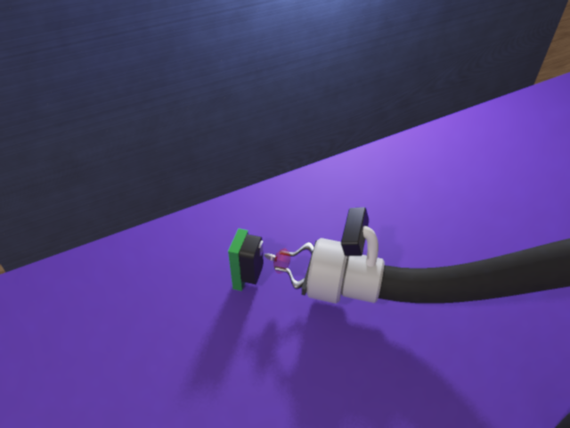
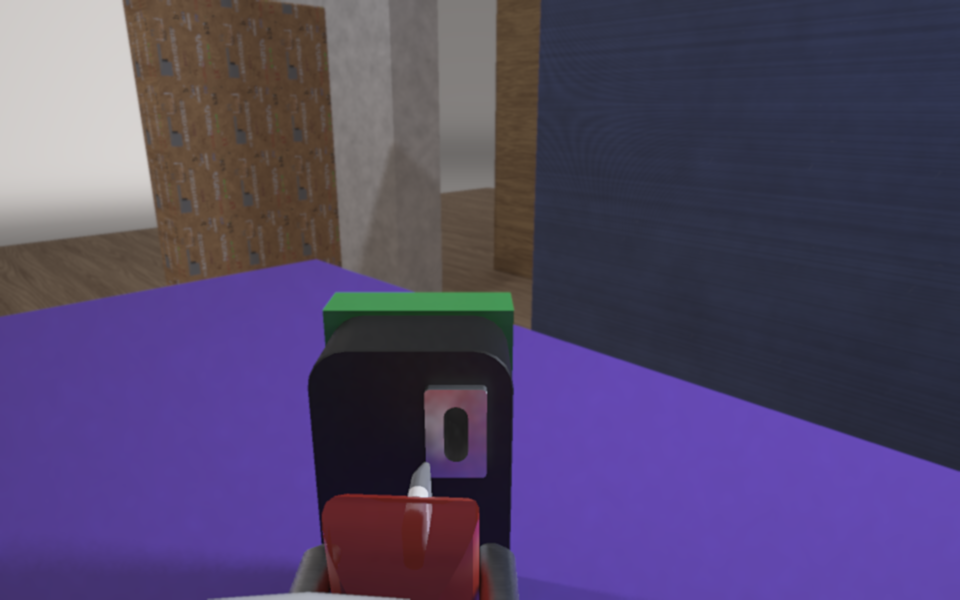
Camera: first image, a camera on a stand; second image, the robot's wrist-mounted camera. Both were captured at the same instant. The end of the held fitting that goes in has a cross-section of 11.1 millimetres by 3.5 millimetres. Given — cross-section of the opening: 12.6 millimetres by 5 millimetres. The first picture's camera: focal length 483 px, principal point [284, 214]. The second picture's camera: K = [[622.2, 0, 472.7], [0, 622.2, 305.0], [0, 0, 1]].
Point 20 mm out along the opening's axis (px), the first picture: [275, 251]
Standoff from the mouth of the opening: 5.2 mm
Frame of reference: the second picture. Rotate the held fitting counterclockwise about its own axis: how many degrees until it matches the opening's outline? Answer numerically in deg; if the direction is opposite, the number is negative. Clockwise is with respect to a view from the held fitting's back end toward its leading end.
0
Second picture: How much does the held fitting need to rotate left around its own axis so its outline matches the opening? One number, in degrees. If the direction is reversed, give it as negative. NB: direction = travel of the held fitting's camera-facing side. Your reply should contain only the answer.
0
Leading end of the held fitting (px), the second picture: [426, 471]
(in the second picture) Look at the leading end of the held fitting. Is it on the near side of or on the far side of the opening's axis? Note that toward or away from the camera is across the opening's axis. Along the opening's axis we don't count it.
Far side
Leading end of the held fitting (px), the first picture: [264, 255]
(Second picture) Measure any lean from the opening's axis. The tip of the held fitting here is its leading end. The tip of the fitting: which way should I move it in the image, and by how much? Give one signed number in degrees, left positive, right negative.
2°
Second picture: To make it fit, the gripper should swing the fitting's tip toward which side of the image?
Left
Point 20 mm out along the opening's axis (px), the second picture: [452, 493]
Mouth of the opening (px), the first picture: [261, 248]
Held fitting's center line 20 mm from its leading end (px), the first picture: [277, 259]
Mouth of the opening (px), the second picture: [456, 435]
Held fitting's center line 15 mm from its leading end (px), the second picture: [415, 528]
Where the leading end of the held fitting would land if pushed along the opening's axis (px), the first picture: [260, 254]
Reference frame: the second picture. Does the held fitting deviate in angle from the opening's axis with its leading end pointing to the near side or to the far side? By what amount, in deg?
Near side, 8°
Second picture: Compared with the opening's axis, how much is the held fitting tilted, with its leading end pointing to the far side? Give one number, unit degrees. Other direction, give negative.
-8
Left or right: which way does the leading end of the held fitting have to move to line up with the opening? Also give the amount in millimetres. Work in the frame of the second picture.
Right, 5.3 mm
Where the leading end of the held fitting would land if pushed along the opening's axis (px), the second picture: [428, 457]
